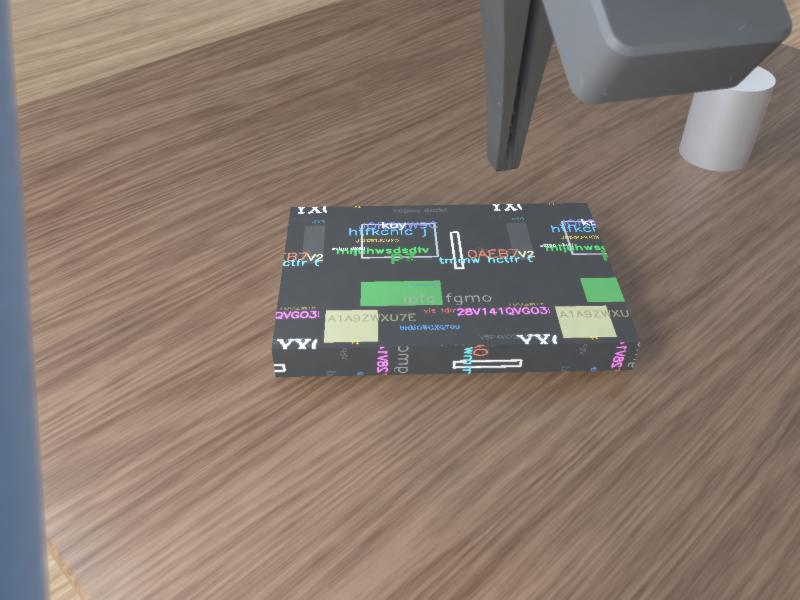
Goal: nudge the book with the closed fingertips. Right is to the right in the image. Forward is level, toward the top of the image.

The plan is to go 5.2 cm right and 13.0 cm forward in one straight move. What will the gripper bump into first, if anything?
Nothing
